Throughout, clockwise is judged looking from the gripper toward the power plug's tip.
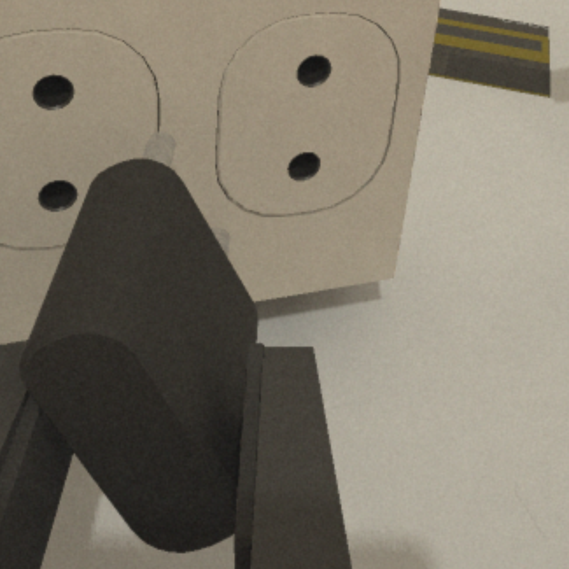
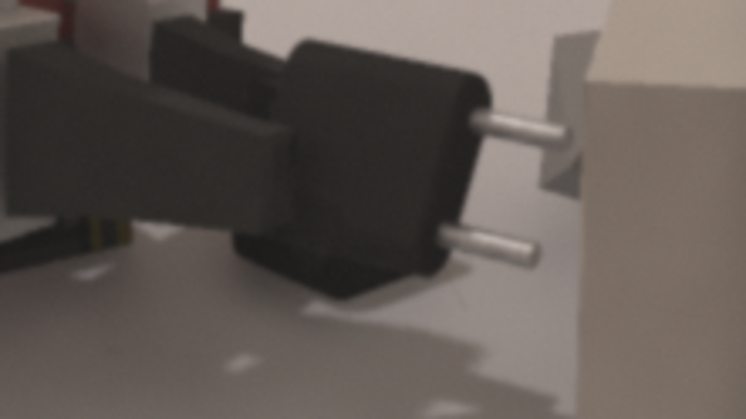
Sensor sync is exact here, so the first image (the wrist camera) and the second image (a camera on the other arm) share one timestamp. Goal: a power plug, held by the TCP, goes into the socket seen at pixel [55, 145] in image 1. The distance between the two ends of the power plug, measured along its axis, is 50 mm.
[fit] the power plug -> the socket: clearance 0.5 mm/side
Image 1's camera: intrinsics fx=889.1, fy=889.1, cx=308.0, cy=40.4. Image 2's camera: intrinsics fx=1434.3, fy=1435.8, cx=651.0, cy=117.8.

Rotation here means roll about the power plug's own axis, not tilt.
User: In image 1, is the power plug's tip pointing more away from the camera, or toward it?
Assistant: Away

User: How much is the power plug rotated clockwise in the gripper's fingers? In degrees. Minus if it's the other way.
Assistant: -25
